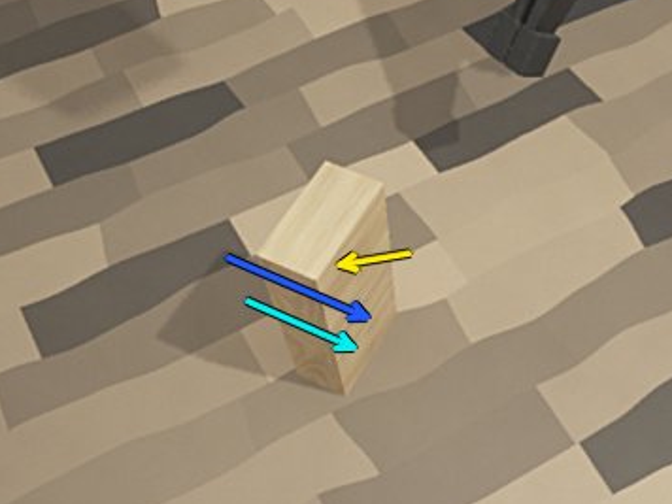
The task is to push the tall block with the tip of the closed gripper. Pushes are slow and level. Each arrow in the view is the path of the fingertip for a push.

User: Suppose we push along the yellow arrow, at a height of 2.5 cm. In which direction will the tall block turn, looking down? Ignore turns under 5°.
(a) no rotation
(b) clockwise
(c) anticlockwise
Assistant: c
